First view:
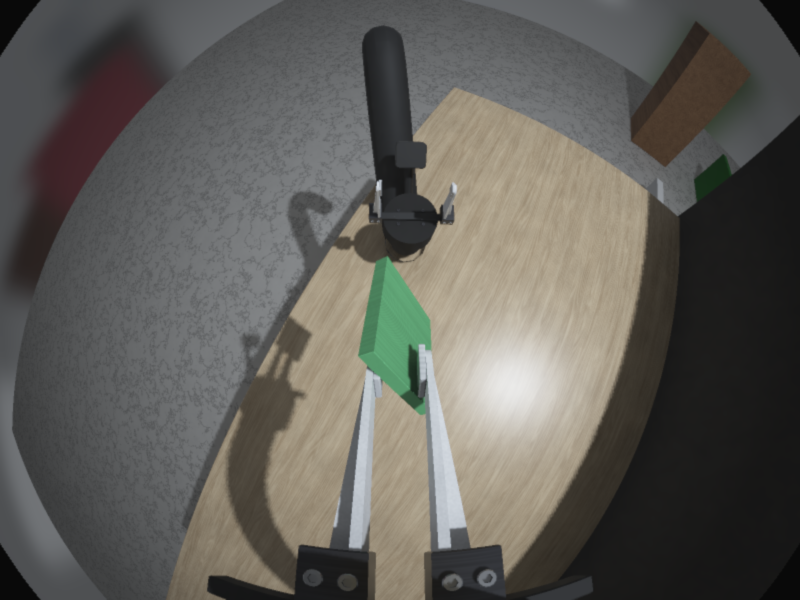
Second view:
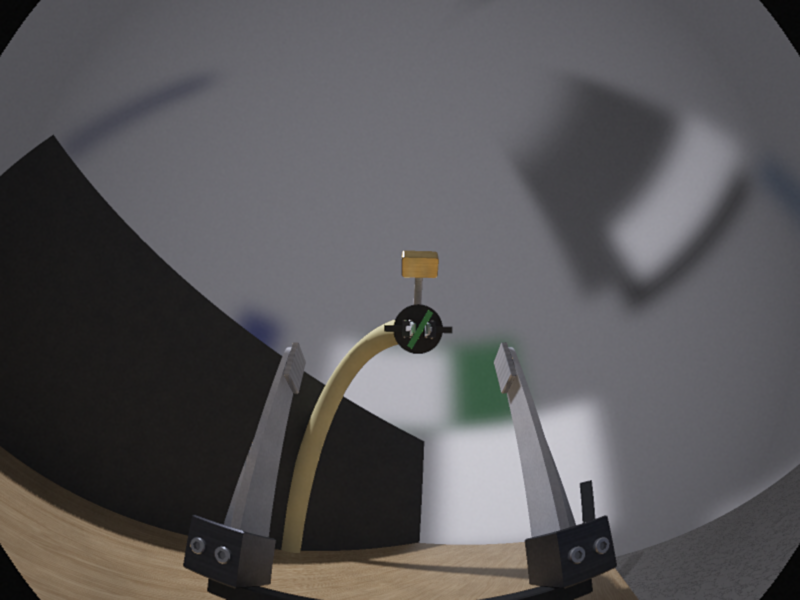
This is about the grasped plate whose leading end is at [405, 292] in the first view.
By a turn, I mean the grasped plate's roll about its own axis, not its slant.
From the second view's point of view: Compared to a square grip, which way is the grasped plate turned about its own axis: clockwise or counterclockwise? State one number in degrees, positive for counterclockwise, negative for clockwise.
-29.1
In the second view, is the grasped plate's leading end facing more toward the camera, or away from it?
toward
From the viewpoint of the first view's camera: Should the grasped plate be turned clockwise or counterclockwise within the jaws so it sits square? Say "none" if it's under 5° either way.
clockwise
